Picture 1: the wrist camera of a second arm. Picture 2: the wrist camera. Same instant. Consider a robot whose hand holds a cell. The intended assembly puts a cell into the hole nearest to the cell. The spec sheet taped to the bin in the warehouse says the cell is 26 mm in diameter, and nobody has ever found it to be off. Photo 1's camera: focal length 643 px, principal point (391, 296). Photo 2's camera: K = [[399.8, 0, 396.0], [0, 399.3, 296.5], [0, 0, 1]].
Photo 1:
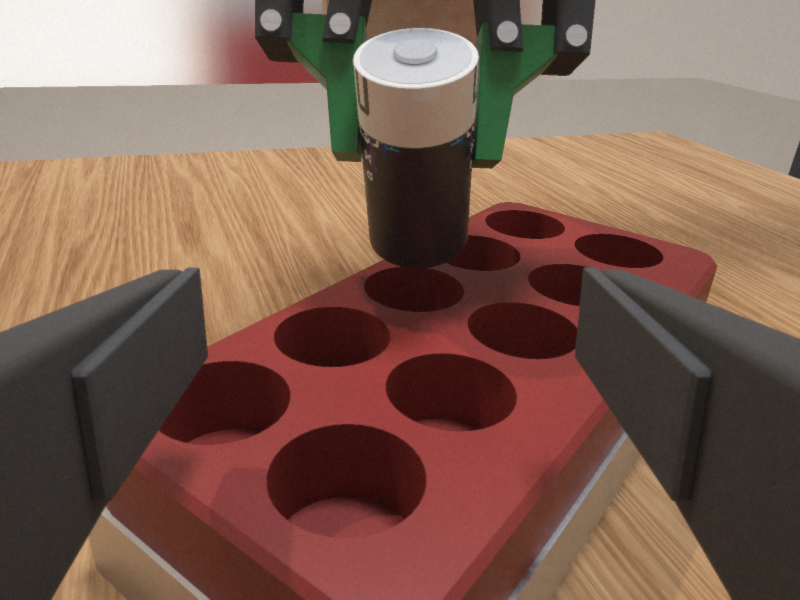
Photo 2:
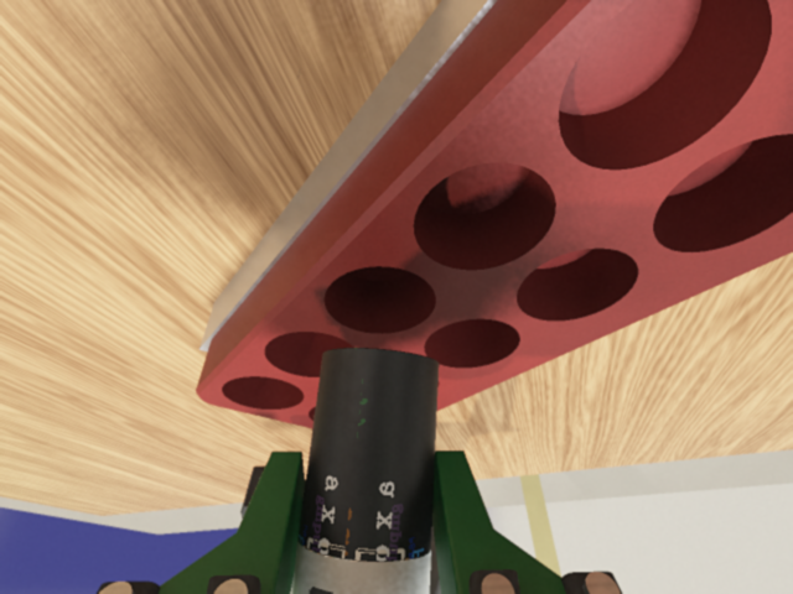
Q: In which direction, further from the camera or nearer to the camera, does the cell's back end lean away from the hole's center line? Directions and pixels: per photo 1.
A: nearer

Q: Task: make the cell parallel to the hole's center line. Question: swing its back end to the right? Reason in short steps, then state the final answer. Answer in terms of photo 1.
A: Tip at (418, 235)
50 mm back along its center line: (415, 54)
If it were straight, that would be at (432, 32)
The difference has a component of 14.5 px to the left
At about 4.58 px/mm, that's 14.5 / 4.58 = 3.2 mm
Its back end leans asin(3.2 / 50) = 4° that way, so its tip points to the right
Answer: yes

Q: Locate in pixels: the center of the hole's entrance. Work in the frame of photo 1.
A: (414, 287)

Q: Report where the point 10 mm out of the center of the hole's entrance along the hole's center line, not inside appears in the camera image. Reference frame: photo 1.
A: (416, 254)

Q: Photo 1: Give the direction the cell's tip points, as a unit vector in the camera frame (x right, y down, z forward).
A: [0.04, 0.68, 0.73]

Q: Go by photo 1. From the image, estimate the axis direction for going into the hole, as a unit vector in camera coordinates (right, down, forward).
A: [-0.04, 0.89, 0.46]

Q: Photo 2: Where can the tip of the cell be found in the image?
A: (381, 358)

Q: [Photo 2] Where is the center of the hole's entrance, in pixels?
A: (380, 303)

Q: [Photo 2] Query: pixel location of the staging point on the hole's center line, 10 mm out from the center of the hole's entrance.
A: (380, 338)

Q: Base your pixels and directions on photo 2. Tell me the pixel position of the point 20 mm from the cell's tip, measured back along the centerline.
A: (372, 453)

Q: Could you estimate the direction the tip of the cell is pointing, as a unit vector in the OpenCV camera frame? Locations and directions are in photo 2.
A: [0.08, -0.95, 0.32]

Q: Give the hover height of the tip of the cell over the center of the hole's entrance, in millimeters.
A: 15.5 mm

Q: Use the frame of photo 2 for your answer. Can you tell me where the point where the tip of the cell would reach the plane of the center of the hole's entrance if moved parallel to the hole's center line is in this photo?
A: (381, 303)

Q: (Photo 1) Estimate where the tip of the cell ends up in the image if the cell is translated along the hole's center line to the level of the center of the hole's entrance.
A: (414, 287)
